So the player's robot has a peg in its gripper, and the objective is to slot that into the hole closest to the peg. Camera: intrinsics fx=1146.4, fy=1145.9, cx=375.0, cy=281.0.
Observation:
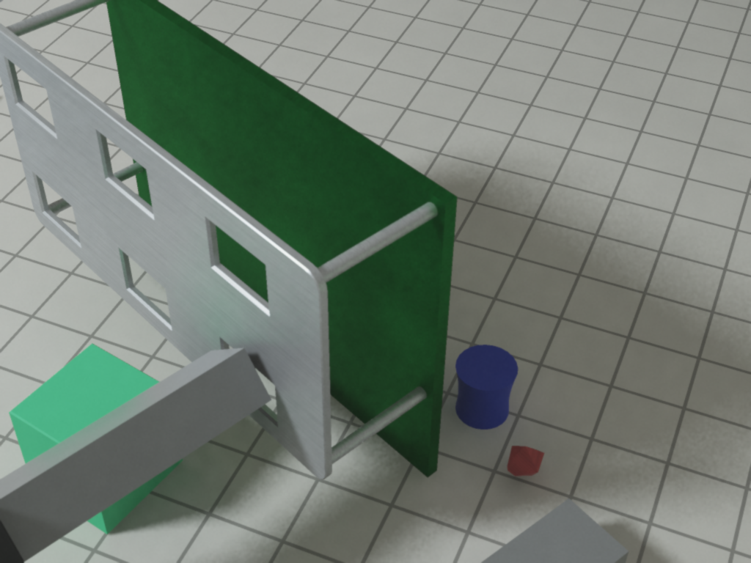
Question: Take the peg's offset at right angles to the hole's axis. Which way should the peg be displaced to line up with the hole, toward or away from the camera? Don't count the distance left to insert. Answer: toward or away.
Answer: away
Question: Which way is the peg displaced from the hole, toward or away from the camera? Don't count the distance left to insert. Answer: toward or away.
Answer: toward
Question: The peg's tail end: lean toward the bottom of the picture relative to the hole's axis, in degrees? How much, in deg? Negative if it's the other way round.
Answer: 0
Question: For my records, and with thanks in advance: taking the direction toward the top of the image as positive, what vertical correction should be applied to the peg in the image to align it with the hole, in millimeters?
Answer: -3.7 mm
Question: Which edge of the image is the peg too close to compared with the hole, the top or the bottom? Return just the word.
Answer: top
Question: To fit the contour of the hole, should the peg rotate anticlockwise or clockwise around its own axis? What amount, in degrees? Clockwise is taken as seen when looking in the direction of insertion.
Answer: 41° clockwise
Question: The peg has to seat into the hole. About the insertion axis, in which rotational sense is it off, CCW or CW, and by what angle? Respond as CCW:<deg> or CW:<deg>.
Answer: CCW:41
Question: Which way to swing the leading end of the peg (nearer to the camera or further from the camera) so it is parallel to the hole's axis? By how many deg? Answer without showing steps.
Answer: 1° further
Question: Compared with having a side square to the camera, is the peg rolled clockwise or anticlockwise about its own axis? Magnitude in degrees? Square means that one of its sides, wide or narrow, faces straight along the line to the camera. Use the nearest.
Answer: 12° clockwise
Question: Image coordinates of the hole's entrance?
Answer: x=248, y=381
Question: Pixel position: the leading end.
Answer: x=240, y=374
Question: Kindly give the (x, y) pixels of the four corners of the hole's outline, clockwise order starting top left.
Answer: x=221, y=339, x=273, y=385, x=276, y=424, x=225, y=378
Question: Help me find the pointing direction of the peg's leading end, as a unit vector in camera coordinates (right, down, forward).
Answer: [0.74, -0.47, 0.48]
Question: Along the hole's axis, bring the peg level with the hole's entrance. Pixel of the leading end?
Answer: x=248, y=369
